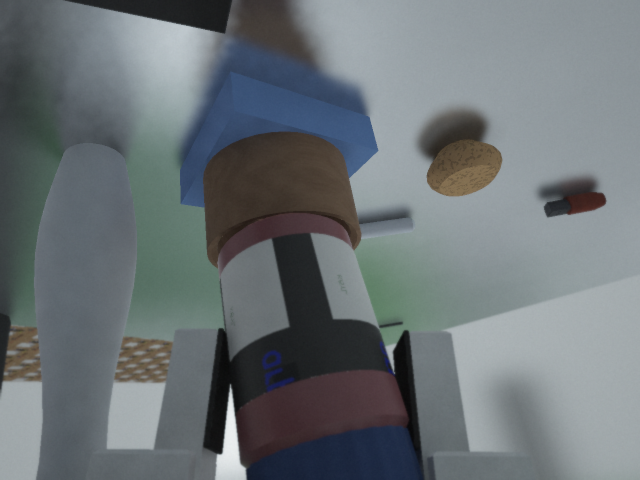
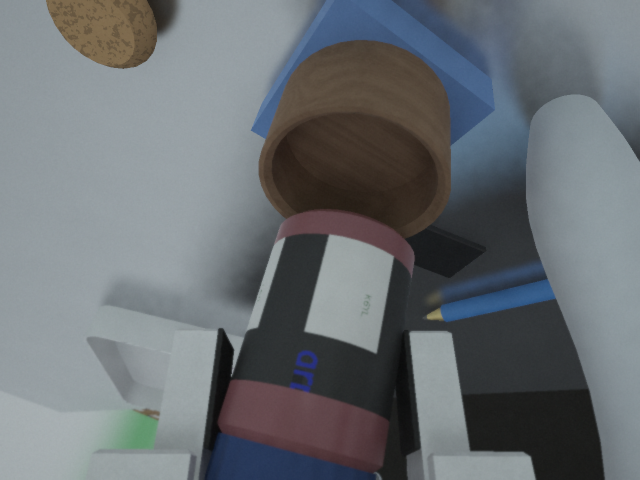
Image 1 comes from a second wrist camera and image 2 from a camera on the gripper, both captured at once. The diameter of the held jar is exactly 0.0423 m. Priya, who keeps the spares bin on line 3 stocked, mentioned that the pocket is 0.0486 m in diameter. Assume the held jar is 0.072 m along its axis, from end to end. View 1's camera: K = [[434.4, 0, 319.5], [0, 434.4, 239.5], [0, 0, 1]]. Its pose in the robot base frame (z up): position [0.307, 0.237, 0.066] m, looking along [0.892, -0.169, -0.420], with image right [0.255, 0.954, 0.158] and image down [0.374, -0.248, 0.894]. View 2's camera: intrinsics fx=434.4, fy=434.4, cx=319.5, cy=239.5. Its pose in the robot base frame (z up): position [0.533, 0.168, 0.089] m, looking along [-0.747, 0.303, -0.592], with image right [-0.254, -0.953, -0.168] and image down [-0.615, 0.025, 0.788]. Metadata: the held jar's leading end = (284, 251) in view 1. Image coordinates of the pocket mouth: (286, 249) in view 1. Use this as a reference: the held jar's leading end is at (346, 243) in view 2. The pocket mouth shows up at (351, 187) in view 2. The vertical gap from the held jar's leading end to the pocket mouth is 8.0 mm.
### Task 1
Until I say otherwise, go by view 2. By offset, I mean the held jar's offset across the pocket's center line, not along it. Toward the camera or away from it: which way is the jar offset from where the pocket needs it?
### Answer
Away
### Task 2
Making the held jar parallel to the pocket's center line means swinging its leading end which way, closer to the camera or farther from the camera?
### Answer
farther
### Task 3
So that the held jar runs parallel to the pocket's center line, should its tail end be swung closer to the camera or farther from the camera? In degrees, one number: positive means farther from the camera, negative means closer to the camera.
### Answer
-10
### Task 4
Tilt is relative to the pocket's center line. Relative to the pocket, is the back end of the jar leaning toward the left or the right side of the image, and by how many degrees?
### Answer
Toward the left side, 3 degrees
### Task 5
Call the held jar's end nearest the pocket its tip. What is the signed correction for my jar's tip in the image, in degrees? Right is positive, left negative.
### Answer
-3°
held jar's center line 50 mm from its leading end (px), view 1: (319, 409)
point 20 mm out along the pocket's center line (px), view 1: (293, 301)
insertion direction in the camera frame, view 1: [-0.16, -0.89, 0.42]
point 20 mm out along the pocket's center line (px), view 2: (342, 241)
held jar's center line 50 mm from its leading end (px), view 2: (306, 410)
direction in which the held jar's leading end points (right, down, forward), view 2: [0.23, -0.87, 0.44]
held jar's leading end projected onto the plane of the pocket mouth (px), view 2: (349, 223)
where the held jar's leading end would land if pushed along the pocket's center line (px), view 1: (281, 229)
